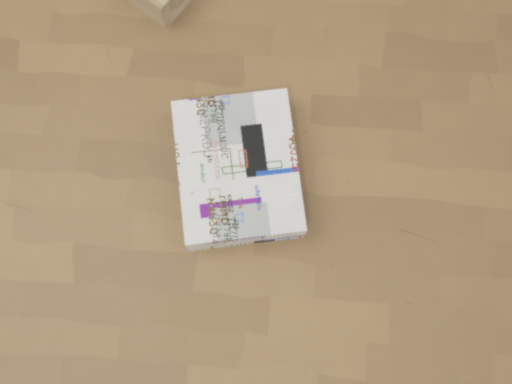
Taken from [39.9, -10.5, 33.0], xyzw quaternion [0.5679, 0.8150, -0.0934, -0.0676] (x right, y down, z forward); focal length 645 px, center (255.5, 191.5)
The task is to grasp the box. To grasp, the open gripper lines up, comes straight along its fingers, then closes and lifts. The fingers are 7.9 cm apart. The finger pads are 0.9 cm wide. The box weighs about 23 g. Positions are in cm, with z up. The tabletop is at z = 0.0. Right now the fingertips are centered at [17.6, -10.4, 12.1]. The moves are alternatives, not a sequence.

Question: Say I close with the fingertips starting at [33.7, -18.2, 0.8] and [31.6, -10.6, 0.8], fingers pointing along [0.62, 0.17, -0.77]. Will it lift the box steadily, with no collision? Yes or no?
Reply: Yes

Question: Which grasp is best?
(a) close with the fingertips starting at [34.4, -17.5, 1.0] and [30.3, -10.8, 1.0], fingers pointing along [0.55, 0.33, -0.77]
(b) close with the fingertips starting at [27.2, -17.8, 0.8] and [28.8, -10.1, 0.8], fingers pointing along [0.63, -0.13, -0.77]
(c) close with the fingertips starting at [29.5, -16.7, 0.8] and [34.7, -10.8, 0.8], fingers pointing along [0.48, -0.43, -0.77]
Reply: (a)

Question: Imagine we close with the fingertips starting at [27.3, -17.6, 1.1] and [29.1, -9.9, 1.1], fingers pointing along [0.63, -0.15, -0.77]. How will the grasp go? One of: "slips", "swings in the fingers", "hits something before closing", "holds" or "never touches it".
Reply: slips

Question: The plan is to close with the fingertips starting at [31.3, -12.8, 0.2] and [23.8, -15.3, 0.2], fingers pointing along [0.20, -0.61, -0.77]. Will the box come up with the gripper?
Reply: No.

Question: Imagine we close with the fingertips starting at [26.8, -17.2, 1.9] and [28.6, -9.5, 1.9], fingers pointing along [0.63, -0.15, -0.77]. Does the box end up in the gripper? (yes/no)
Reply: no

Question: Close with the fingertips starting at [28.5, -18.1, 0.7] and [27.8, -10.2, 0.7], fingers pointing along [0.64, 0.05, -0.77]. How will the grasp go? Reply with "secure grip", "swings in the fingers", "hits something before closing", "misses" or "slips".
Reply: slips

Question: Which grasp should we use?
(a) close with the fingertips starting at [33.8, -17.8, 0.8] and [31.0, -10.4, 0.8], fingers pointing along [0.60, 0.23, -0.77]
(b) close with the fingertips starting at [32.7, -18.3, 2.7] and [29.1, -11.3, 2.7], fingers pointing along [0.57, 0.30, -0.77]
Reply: (a)
